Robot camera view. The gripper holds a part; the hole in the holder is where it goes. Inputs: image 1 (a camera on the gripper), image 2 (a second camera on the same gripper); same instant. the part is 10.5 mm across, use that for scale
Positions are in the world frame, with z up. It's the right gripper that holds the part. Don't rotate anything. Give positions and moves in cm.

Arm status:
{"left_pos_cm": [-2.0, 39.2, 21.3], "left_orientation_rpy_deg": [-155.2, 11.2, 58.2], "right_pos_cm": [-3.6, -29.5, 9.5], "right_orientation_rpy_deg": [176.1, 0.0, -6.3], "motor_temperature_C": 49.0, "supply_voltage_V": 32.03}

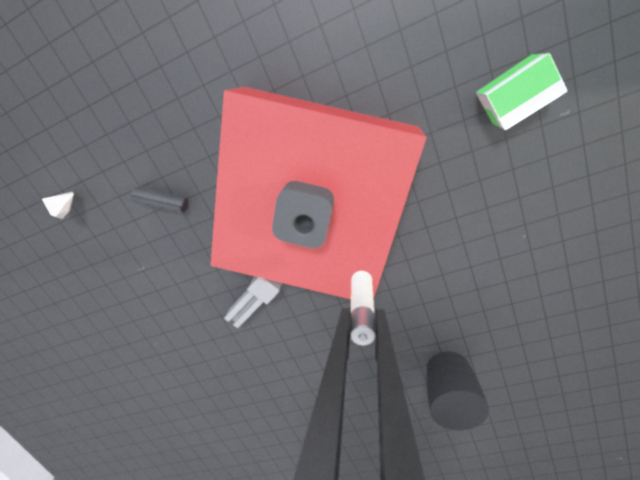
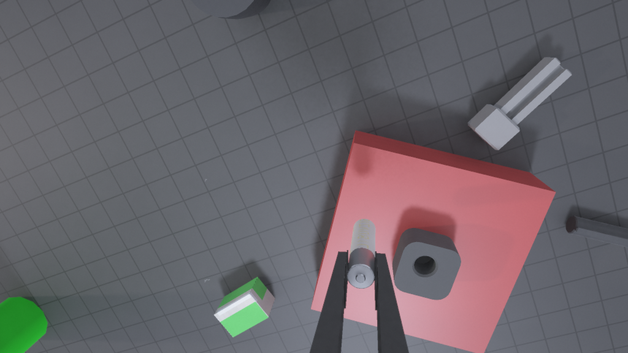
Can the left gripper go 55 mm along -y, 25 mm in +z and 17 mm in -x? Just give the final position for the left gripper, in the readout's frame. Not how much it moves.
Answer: [-3.7, 33.7, 23.8]

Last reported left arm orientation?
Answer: [-155.2, 11.2, 58.2]
